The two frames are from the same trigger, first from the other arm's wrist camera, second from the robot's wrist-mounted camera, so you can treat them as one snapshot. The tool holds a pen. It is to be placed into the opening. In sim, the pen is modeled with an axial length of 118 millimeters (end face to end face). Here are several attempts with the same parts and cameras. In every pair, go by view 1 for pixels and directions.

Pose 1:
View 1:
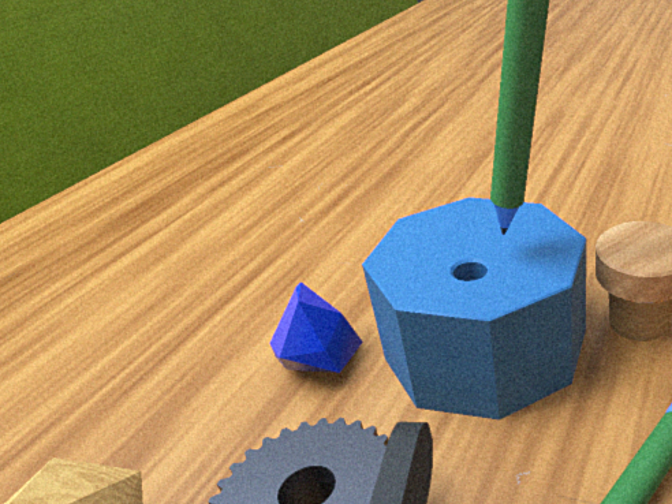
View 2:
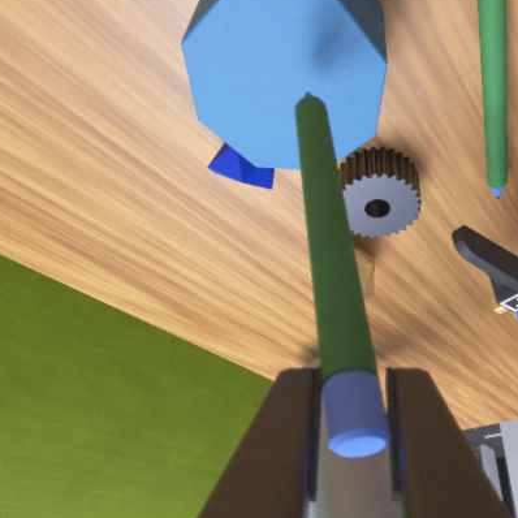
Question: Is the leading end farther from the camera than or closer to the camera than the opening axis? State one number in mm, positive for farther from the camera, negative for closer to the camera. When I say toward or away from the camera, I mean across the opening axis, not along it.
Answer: 6.2

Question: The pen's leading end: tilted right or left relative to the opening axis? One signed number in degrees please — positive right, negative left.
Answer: -9

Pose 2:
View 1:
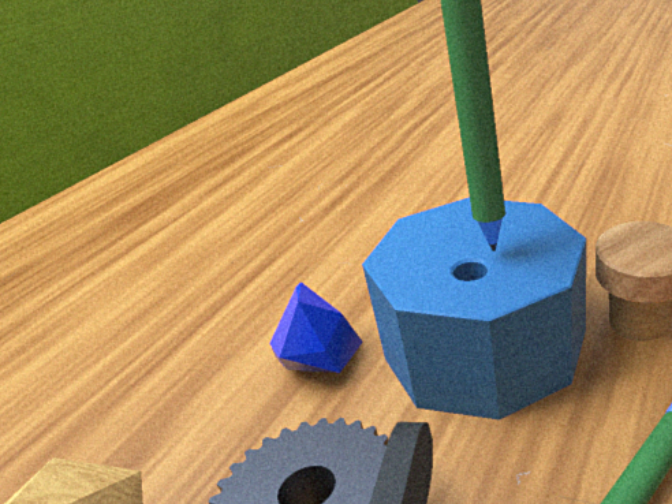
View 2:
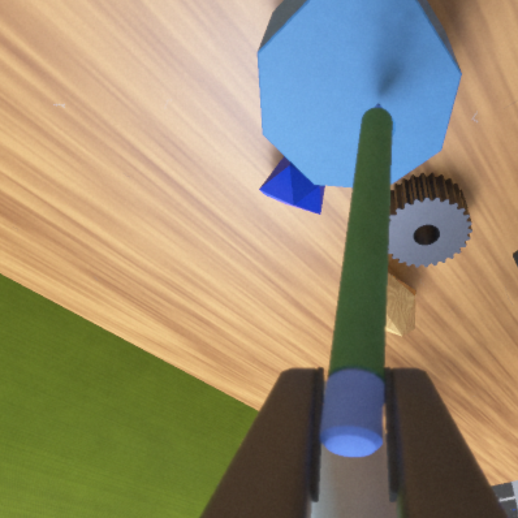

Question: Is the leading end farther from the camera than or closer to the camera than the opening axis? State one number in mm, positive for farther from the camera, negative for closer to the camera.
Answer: 5.2

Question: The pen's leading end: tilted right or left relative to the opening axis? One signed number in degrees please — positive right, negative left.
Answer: 2

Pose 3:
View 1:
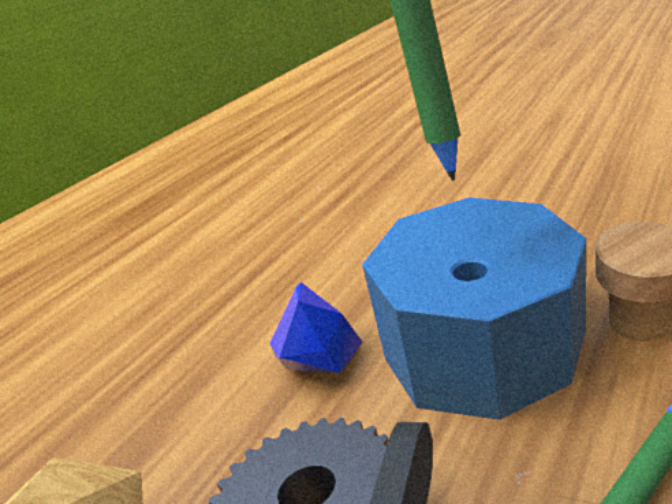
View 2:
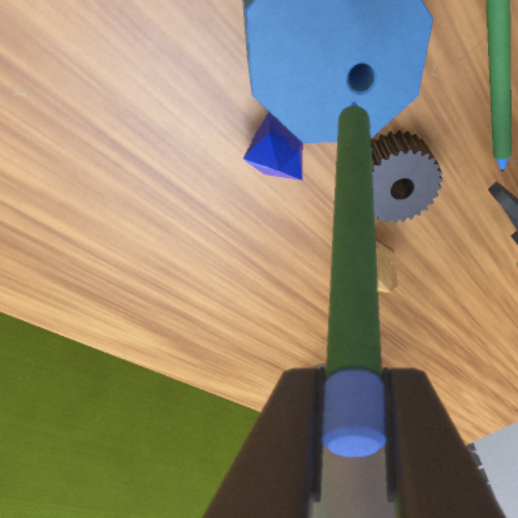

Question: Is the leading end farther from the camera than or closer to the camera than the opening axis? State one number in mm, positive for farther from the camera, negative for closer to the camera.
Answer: 8.7

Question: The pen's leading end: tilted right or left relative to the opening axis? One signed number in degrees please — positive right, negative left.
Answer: 6

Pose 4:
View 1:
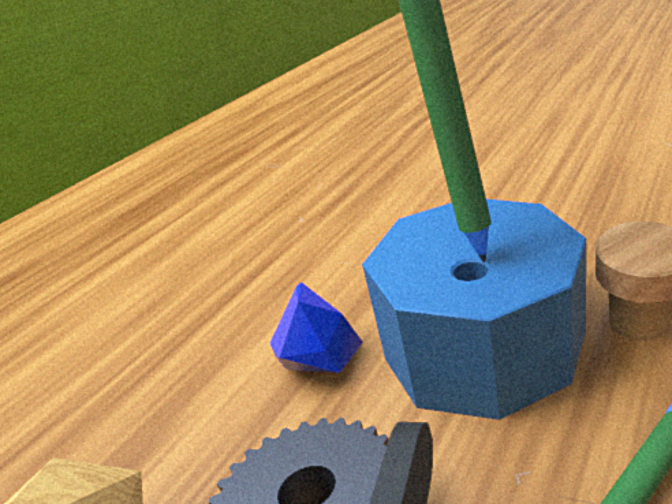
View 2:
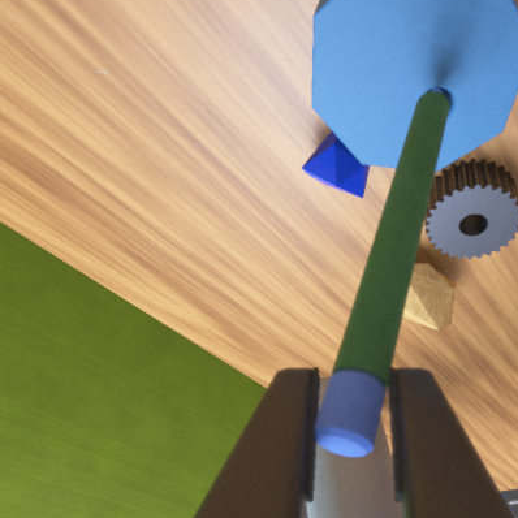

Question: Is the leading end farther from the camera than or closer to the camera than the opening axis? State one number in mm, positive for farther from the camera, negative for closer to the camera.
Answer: 3.1

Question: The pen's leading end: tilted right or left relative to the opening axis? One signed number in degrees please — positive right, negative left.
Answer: 7
